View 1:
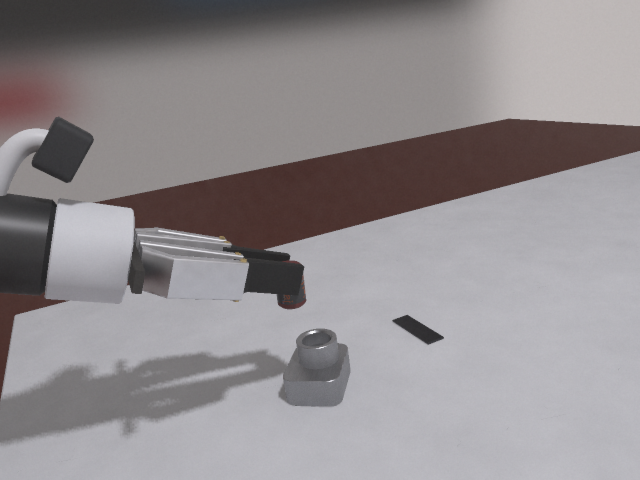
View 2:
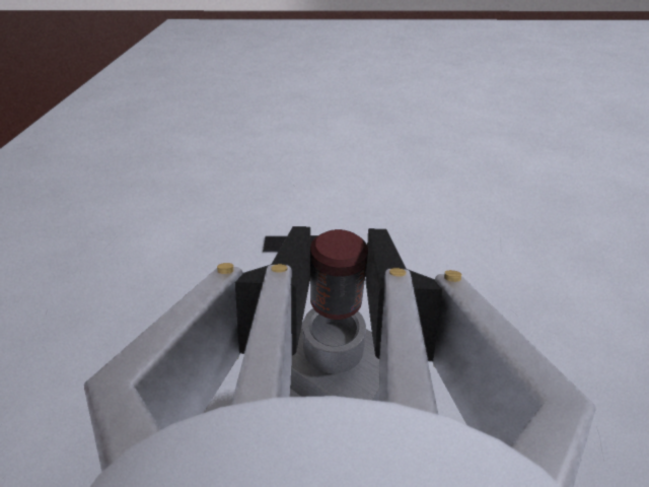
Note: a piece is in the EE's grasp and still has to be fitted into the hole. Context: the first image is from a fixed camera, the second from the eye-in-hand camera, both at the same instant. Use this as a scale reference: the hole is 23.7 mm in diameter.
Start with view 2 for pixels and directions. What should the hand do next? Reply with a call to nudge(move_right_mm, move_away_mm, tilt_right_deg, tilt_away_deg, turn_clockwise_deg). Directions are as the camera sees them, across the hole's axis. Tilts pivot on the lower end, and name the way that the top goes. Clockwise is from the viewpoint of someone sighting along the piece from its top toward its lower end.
nudge(-0.5, 15.9, -1, -1, 0)
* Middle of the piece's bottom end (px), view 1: (292, 304)
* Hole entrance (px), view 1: (316, 338)
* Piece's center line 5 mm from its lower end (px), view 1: (291, 298)
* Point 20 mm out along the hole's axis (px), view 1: (313, 316)
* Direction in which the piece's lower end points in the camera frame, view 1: [0.09, 0.94, 0.33]
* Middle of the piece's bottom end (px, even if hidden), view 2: (335, 302)
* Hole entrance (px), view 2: (334, 325)
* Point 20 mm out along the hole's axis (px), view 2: (334, 299)
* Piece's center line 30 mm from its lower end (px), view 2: (339, 249)
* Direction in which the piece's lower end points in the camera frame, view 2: [-0.03, 0.78, 0.63]
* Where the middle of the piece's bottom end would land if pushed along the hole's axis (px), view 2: (334, 351)
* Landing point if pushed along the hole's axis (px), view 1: (298, 344)
